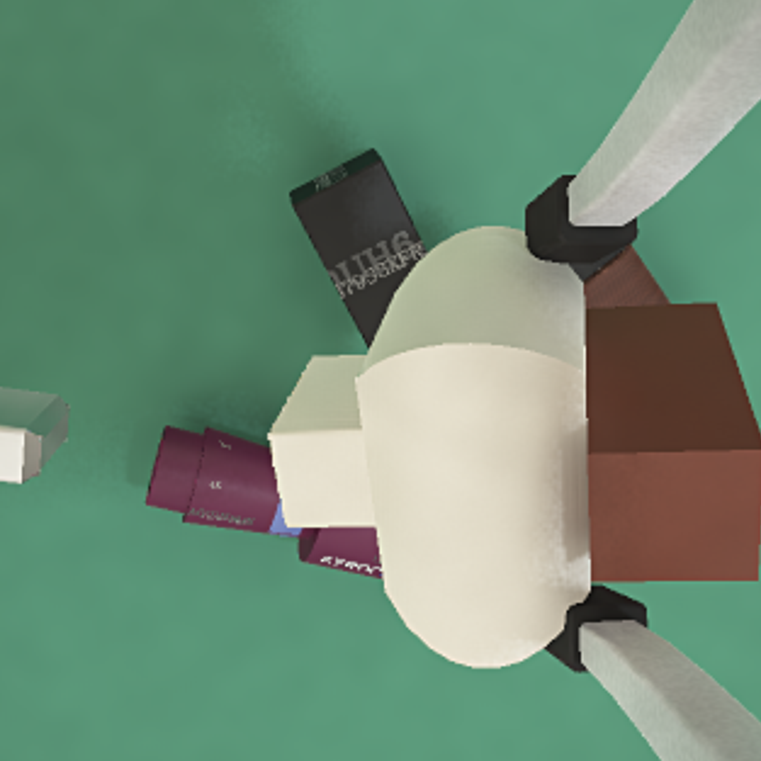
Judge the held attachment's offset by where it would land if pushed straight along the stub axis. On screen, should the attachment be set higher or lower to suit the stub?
lower
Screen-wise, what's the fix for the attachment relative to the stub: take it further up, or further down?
Take it further down on the screen.
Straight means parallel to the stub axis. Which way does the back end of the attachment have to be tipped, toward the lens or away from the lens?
Away from the lens
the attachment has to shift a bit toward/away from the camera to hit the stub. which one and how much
toward, 6 mm
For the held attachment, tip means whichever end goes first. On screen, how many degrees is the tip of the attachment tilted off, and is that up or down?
9°, down
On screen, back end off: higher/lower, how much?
Higher, 9°
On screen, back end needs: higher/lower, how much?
Lower, 9°
